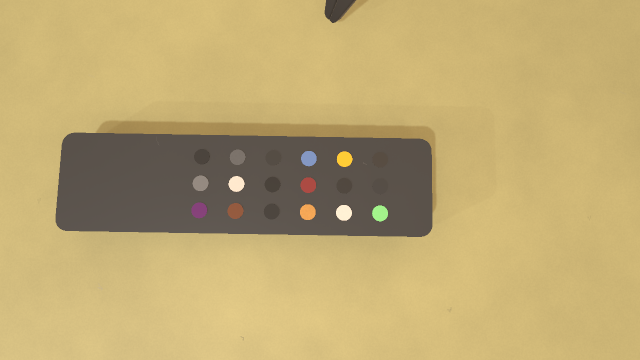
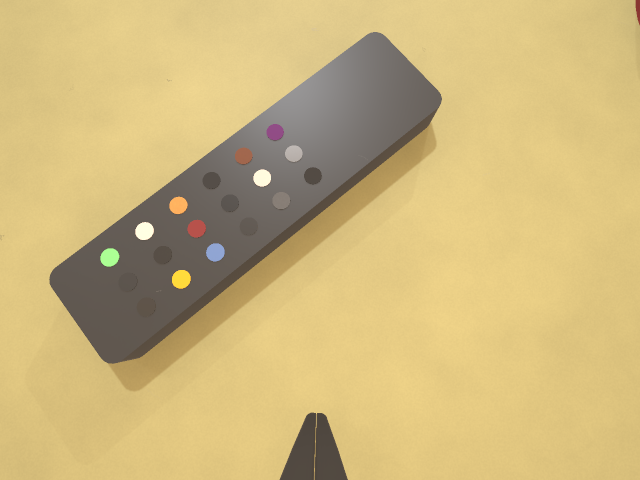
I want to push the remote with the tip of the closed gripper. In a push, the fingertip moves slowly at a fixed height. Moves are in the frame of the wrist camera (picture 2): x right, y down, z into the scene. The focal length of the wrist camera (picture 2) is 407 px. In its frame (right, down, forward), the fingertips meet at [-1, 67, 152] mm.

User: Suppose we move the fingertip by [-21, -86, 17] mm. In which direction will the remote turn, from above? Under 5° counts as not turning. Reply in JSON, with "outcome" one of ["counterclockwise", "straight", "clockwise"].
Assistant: {"outcome": "straight"}

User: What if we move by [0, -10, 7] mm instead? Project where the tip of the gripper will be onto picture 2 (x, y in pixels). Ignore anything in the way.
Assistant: [316, 384]
